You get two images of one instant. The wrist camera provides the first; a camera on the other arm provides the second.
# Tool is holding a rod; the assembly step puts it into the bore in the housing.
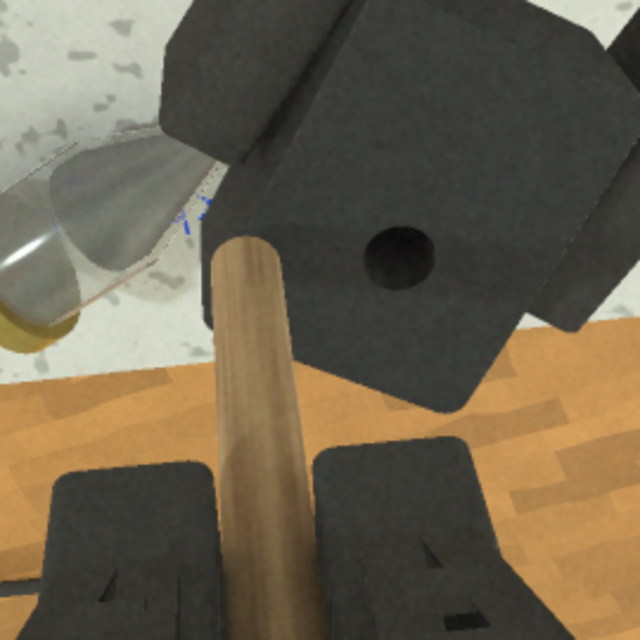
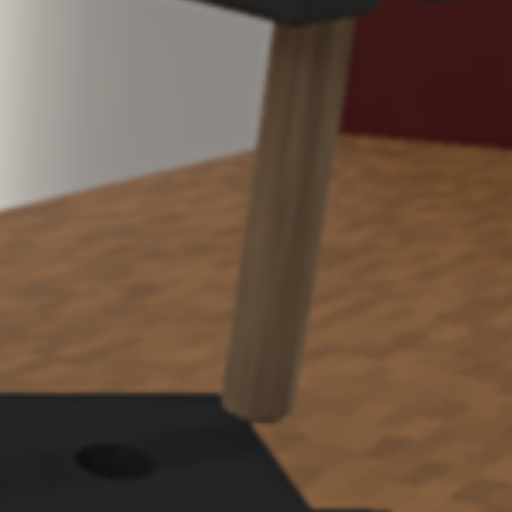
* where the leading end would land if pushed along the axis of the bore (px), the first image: (244, 250)
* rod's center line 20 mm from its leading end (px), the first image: (257, 408)
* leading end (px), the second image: (257, 410)
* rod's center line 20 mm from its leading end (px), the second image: (291, 178)
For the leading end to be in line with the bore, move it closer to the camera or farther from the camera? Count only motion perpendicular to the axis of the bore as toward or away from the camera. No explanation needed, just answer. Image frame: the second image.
closer
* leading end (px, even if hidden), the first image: (245, 263)
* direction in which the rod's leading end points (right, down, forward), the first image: [-0.09, -0.46, 0.89]
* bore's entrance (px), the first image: (399, 258)
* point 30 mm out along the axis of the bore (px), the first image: (464, 486)
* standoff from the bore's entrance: 2.3 mm
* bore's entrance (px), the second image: (115, 461)
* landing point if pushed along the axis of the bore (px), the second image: (253, 435)
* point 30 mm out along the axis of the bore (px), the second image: (157, 98)
